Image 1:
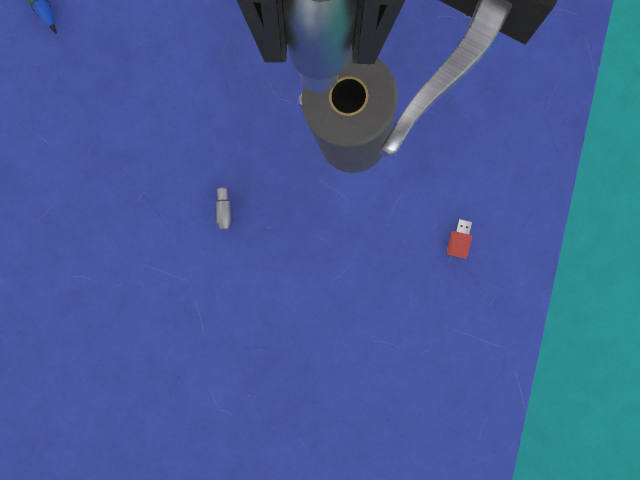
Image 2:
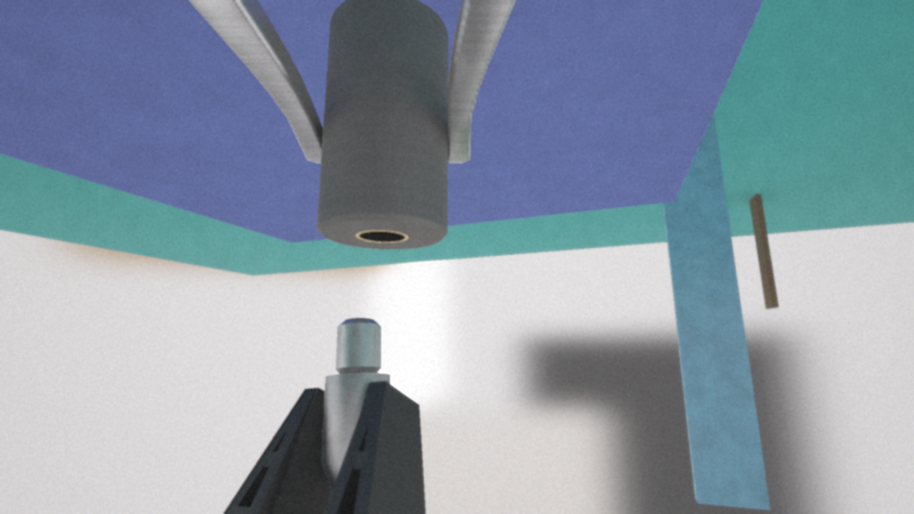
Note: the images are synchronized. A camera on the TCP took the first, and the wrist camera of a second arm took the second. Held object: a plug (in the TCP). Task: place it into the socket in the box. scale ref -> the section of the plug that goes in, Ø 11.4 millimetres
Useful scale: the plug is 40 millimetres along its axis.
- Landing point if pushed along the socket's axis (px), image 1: x=325, y=101
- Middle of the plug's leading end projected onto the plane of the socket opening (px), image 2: x=363, y=241

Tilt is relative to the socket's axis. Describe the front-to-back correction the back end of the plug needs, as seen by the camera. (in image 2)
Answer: Leaning away from the camera
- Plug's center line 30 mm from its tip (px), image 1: x=320, y=9
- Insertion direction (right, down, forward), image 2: [0.00, -0.98, 0.20]

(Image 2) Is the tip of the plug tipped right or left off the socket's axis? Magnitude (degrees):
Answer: Left, 1°

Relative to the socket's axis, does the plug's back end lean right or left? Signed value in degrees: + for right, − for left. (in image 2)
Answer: 1
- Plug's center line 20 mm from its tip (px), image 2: x=357, y=400
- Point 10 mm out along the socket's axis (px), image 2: x=381, y=274
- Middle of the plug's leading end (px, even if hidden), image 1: x=319, y=76
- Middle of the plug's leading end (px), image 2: x=359, y=320
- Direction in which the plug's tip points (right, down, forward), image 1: [-0.01, 0.10, 1.00]

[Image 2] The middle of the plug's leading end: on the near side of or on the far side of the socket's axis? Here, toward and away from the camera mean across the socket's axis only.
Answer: Far side

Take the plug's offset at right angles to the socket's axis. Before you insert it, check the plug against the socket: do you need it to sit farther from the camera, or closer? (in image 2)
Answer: Closer
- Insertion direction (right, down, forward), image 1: [0.11, 0.00, 0.99]
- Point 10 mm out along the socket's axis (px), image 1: x=347, y=85
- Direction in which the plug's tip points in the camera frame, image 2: [-0.05, -0.94, 0.33]
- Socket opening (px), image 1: x=348, y=96
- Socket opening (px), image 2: x=382, y=236
